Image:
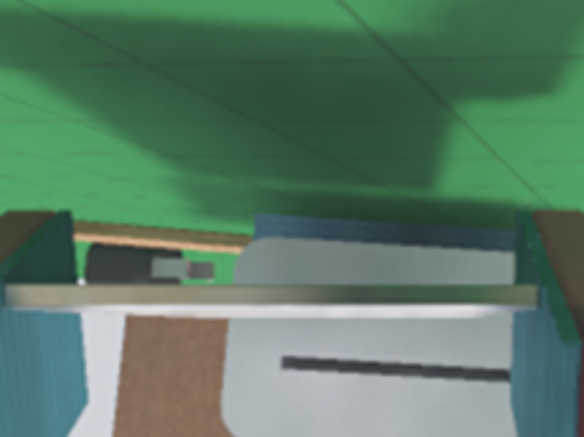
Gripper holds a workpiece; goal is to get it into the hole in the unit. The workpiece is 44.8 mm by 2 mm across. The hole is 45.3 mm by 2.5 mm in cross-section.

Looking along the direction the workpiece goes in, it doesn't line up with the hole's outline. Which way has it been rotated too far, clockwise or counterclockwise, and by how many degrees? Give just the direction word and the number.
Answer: counterclockwise 3

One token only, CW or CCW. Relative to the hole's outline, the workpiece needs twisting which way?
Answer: CW

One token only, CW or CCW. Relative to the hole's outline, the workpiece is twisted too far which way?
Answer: CCW

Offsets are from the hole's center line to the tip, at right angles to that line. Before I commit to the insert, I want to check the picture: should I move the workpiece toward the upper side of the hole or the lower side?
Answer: Move it toward the lower side in the picture.

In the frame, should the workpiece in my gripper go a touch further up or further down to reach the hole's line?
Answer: down

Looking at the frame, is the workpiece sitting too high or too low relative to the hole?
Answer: Too high

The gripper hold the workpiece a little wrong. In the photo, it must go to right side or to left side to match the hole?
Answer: Right side

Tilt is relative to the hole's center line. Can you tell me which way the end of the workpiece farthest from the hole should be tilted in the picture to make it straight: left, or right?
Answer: Right

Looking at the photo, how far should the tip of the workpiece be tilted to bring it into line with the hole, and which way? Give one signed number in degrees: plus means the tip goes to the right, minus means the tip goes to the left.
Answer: -3°

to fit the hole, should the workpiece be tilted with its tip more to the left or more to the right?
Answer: left
